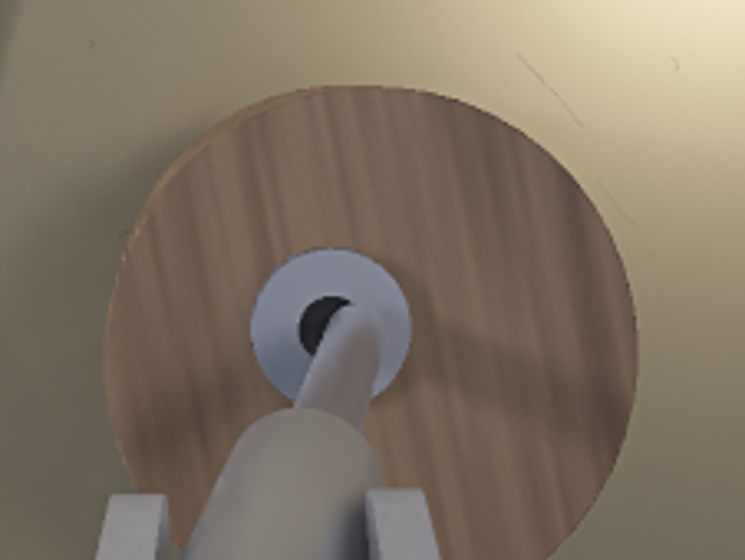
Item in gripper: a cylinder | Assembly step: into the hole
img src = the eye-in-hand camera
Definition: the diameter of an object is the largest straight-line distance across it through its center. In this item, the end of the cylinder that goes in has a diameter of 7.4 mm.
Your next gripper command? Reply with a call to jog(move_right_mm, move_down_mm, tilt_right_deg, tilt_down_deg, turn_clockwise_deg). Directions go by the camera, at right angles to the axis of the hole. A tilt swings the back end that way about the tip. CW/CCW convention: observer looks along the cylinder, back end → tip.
jog(-3.0, -0.1, 13, -8, 0)
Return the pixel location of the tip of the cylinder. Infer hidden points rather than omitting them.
(358, 332)
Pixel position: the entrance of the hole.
(331, 329)
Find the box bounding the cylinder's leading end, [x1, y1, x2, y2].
[333, 307, 382, 356]
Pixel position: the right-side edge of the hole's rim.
(364, 329)
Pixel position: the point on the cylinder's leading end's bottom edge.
(358, 356)
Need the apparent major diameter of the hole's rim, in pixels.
67
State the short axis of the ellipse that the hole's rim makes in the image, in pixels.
66
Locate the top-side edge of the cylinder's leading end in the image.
(357, 307)
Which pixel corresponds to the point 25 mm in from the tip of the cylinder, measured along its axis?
(332, 405)
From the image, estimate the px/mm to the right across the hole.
8.1
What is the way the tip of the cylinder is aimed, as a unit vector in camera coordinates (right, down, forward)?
[0.15, -0.12, 0.98]
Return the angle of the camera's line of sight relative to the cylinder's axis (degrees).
19
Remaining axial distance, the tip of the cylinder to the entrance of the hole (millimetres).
Hard to tell when looking along the axis: about 0 to 13 mm. A side view would help.
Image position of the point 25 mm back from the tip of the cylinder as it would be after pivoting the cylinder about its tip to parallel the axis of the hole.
(387, 372)
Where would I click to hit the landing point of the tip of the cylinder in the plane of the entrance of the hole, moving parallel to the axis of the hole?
(356, 329)
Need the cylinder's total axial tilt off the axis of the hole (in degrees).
16
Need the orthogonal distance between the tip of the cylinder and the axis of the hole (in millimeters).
3.0
